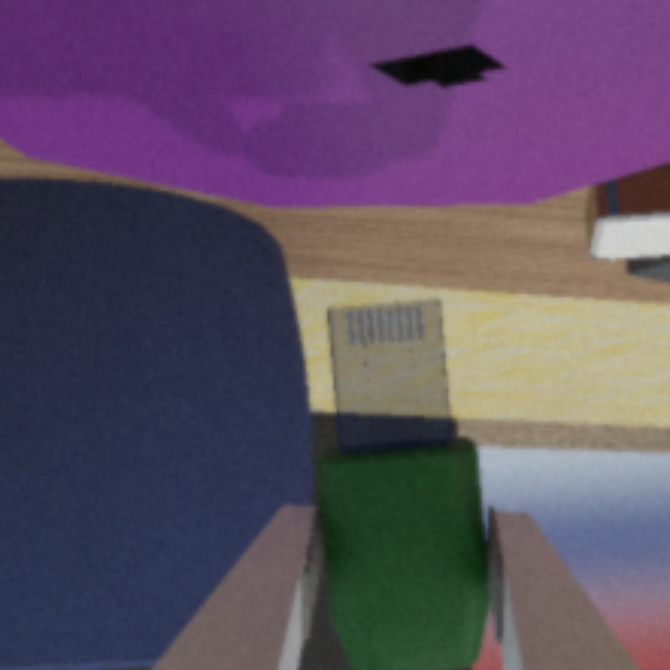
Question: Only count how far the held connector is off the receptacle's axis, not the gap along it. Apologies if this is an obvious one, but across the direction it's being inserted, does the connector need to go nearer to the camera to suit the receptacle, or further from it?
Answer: nearer
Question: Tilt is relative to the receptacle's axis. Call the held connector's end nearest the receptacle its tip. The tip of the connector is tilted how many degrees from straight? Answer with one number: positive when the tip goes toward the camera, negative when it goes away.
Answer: +11°
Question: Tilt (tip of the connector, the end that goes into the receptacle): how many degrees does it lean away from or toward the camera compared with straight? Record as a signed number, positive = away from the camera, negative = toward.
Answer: -11°
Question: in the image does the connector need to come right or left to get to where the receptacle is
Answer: right
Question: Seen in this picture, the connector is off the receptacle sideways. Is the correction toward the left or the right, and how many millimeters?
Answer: Toward the right, 4.8 mm
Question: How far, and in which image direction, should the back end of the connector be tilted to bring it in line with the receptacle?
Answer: 7° to the left
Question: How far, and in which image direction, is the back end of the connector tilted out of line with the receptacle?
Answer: 7° to the right
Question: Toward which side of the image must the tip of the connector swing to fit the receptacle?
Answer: Right
